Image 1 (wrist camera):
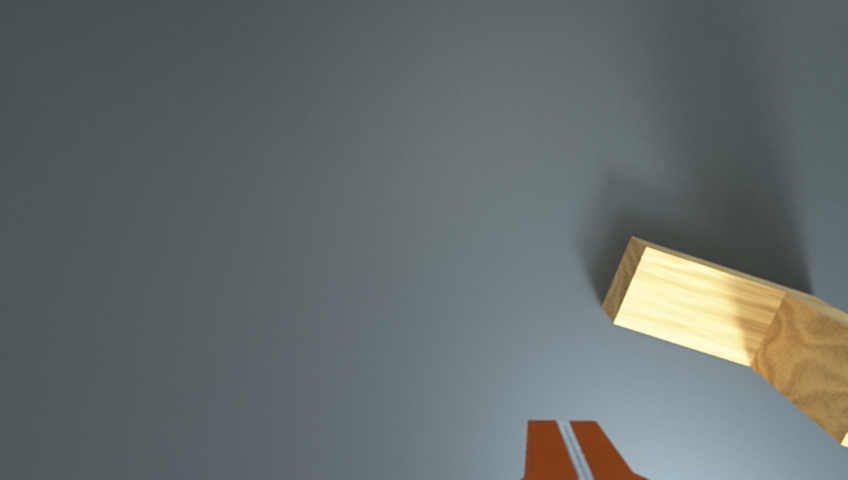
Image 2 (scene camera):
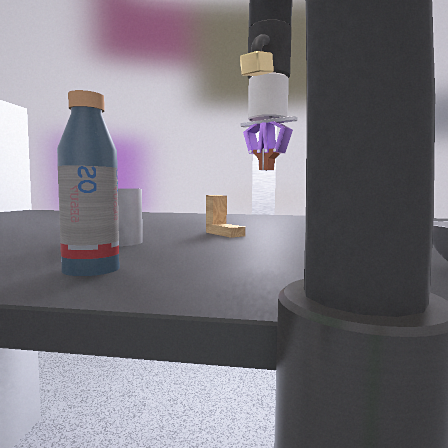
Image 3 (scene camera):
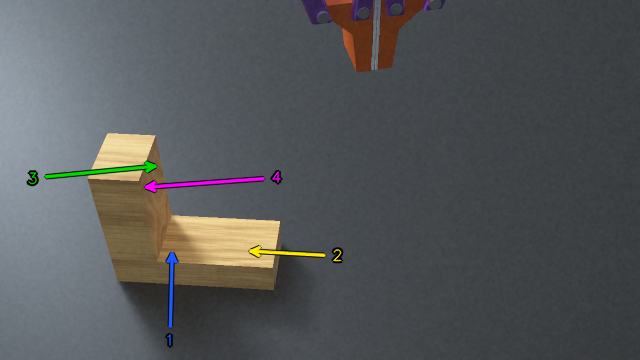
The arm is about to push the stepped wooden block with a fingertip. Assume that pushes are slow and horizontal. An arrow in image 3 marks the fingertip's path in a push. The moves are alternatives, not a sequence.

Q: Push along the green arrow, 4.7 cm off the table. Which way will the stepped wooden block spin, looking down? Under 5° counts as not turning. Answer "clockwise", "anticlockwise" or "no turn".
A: clockwise

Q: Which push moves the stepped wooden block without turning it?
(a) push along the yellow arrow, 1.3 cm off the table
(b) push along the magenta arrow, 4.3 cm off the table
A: (a)
